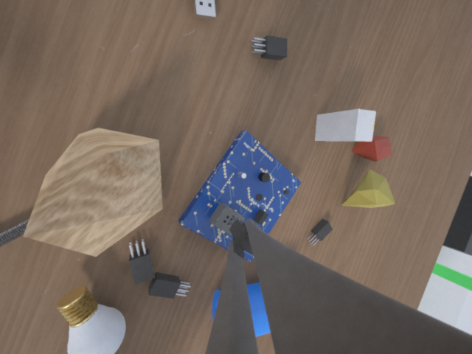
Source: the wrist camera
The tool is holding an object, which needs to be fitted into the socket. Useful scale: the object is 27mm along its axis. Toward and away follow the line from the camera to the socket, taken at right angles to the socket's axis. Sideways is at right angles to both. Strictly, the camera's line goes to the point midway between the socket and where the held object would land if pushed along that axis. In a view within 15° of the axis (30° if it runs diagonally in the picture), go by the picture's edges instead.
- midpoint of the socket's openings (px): [230, 221]
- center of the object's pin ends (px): [235, 220]
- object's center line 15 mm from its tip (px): [243, 233]
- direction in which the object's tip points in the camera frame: [-0.32, -0.29, 0.90]
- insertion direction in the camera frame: [-0.42, -0.17, 0.89]
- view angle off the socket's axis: 32.4°
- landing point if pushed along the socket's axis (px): [230, 216]
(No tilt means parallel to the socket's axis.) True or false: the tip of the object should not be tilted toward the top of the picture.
True
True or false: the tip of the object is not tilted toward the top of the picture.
False
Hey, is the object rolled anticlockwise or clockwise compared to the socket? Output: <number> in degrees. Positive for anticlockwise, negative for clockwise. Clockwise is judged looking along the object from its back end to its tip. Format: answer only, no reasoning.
1.0
